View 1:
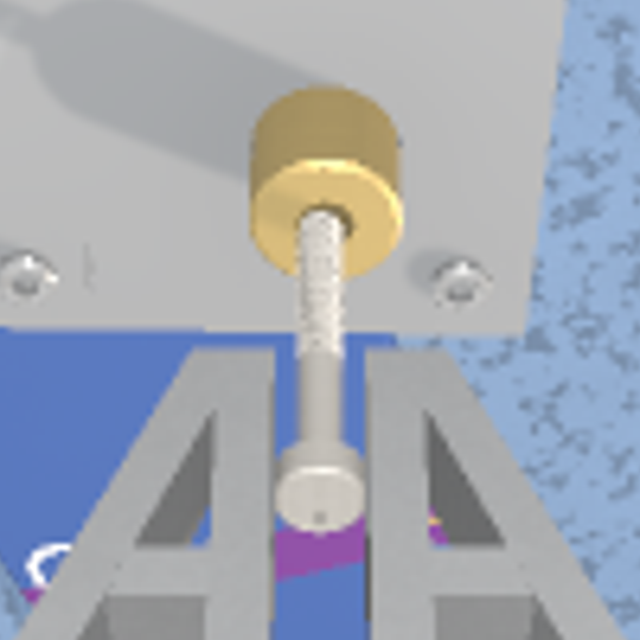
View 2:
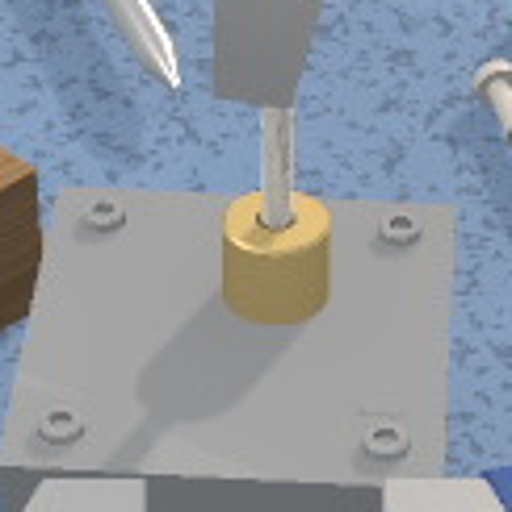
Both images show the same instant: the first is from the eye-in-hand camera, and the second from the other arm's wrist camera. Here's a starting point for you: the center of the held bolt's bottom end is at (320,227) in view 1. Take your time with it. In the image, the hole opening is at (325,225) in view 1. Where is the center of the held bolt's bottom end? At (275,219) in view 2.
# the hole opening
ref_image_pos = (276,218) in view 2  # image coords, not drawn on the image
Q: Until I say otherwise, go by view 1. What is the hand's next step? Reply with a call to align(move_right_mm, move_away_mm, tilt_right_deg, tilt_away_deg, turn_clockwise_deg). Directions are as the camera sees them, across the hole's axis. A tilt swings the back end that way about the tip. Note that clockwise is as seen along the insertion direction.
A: align(0.3, 0.0, 0, 0, 0)
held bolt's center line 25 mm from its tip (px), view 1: (320,483)
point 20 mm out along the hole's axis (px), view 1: (325,425)
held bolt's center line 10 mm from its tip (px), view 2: (276,133)
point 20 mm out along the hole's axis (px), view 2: (277,41)
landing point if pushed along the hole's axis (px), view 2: (275,220)
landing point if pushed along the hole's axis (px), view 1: (320,225)
